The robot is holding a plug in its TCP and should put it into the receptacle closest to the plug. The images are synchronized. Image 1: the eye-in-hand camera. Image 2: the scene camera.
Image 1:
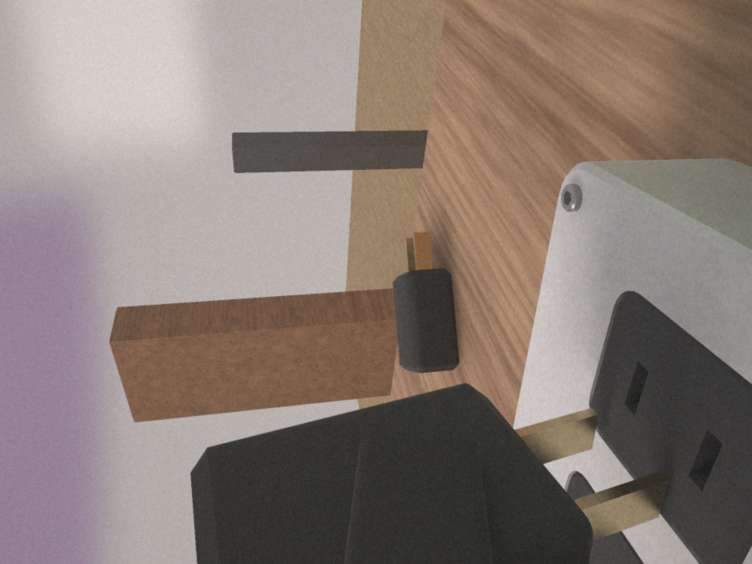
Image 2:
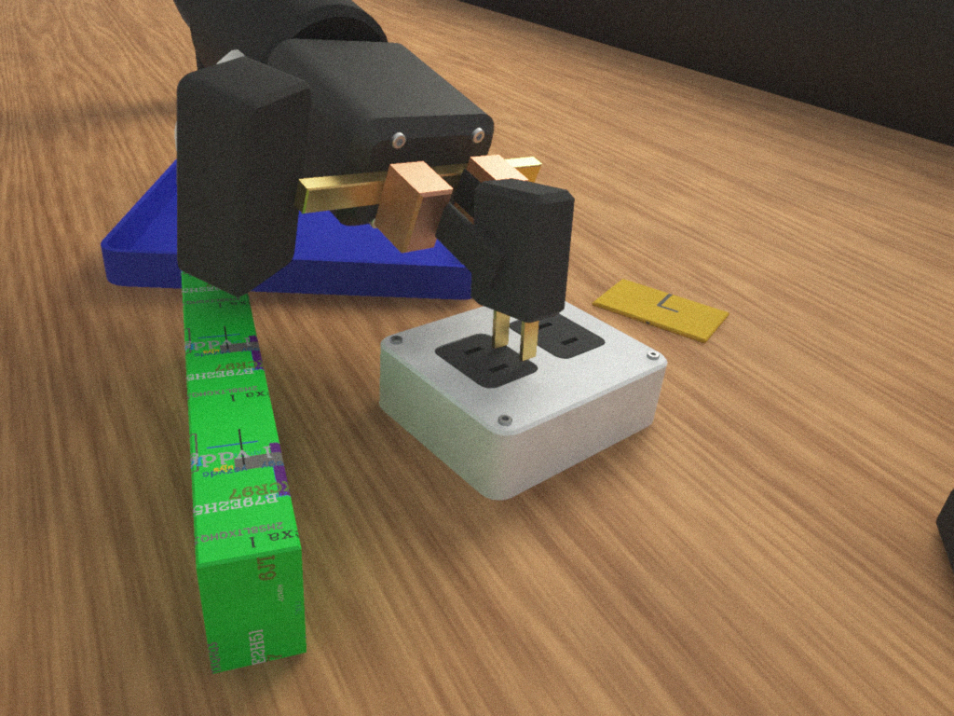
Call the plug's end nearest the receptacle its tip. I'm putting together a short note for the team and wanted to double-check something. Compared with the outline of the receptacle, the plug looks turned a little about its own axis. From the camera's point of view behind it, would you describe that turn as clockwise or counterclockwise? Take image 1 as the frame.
Counterclockwise
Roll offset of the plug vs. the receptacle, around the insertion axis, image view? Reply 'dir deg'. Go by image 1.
ccw 2
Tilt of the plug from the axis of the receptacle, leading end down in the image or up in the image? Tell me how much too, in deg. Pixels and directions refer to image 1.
8° up
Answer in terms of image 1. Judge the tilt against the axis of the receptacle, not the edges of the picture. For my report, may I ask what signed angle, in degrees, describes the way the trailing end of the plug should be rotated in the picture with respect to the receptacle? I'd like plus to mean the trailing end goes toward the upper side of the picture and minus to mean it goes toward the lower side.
+8°
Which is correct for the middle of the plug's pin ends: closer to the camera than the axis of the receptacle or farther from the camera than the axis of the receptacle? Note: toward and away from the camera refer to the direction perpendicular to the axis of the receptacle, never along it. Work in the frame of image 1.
Farther
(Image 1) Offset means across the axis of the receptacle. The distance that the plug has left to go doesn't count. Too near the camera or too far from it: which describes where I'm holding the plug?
Too far from it.
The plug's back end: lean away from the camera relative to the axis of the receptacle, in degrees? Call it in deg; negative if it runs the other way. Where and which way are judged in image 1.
-3
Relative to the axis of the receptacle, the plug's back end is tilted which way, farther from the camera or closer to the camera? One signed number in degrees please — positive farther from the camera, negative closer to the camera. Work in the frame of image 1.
-3
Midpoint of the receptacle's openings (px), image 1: (667, 421)
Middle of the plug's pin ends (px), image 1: (625, 458)
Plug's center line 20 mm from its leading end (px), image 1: (491, 501)
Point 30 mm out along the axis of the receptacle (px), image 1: (428, 452)
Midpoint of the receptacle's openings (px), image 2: (485, 359)
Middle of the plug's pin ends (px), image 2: (513, 352)
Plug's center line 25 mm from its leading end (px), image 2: (518, 279)
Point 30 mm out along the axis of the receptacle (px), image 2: (494, 274)
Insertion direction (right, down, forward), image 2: [-0.08, 0.86, 0.51]
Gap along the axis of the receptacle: 1 mm
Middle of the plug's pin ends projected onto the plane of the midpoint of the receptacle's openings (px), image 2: (513, 355)
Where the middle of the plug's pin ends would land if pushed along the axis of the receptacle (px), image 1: (633, 457)
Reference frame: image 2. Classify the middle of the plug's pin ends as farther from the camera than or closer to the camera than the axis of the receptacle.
Farther
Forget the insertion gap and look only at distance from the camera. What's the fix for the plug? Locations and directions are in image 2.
Move it toward the camera.
